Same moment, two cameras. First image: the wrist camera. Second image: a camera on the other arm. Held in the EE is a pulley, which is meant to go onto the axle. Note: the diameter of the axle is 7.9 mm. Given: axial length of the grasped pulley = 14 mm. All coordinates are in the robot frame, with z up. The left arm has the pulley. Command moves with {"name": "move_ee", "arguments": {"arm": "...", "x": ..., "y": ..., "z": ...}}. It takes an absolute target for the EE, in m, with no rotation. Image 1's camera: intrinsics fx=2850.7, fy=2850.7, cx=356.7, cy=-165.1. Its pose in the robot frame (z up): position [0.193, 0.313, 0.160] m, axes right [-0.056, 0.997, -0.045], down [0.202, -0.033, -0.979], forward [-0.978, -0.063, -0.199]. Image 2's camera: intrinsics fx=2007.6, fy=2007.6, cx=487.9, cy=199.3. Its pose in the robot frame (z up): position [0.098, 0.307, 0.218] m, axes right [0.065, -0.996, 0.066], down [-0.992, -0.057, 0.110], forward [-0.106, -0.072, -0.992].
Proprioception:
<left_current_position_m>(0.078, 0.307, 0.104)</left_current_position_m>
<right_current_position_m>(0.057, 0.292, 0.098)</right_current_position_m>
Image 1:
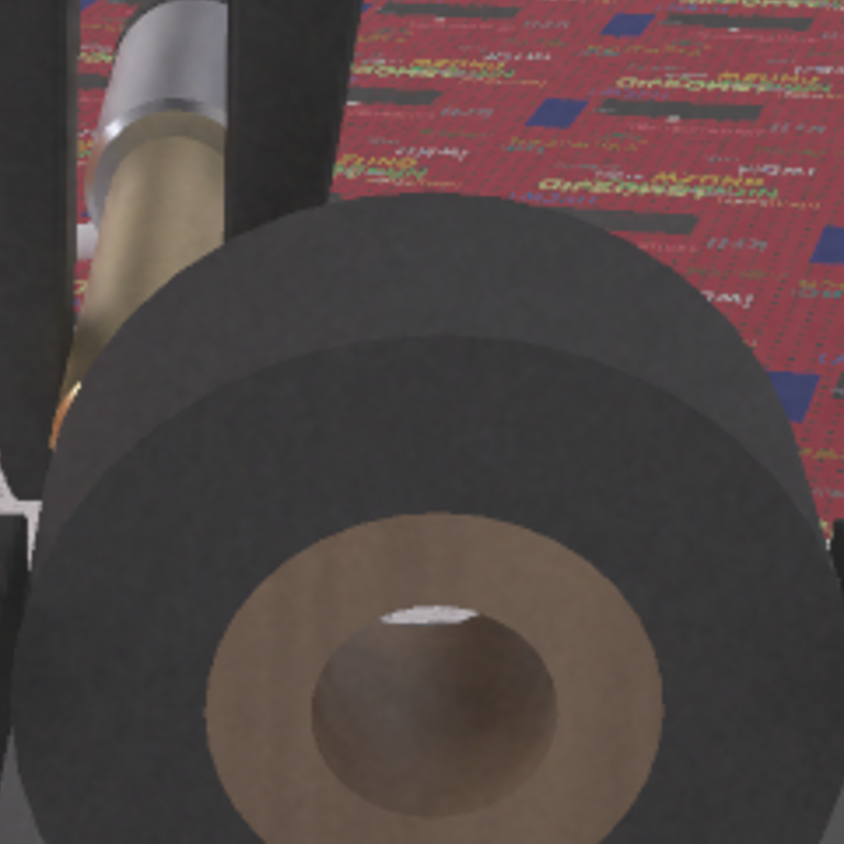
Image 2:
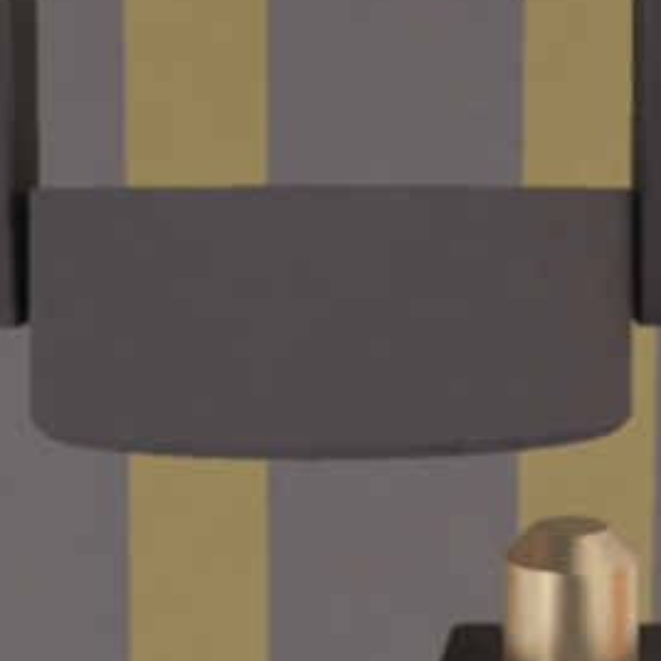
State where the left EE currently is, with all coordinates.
(0.078, 0.307, 0.104)

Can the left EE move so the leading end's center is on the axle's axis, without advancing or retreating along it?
{"name": "move_ee", "arguments": {"arm": "left", "x": 0.079, "y": 0.293, "z": 0.106}}

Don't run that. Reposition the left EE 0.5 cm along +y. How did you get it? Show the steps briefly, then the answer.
Now at (0.078, 0.307, 0.104)
Move by (0.000, 0.005, 0.000)
x: 0.078 + 0.000 = 0.078
y: 0.307 + 0.005 = 0.312
z: 0.104 + 0.000 = 0.104
Answer: {"name": "move_ee", "arguments": {"arm": "left", "x": 0.078, "y": 0.312, "z": 0.104}}
